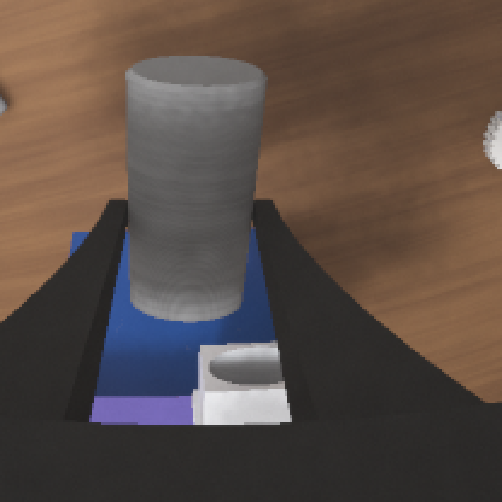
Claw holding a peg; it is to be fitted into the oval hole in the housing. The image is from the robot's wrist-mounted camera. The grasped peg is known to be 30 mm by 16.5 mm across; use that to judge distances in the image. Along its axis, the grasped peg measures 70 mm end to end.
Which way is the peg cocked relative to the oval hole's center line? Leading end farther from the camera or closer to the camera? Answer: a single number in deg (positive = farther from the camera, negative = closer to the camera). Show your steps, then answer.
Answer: If it were straight, the peg would be seen about 51° from end-on
It's seen about 43° from end-on
Its rear end leans 51 - 43 = 8° closer to the camera, so its leading end points farther from the camera
So: 8
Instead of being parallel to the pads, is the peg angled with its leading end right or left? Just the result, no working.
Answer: Left
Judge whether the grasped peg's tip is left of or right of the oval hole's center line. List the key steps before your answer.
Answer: Leading end at (186, 302), oval hole at (258, 365)
Gap along the axis ≈ 32.2 mm
Pushed straight in, it lands at (185, 384)
Its miss has a component of 71.7 px left
Scale that way ≈ 3.33 px/mm
Offset = 71.7 / 3.33 = 21.5 mm
So: Left
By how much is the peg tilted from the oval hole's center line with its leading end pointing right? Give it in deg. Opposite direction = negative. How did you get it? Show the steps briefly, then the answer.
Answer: Leading end at (186, 302)
50 mm back along its center line: (193, 148)
If it were straight, that would be at (186, 133)
The difference has a component of 8.7 px right
At about 4.35 px/mm, that's 8.7 / 4.35 = 2.0 mm
Its rear end leans asin(2.0 / 50) = 2° that way, so its leading end points left
So: -2
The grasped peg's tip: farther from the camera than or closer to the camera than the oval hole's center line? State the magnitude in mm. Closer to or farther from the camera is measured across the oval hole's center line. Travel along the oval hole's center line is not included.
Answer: Closer, 9.6 mm
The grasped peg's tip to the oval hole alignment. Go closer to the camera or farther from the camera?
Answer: Farther
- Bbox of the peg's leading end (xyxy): [135, 283, 236, 321]
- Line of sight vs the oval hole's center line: 46°
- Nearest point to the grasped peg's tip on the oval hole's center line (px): (265, 283)
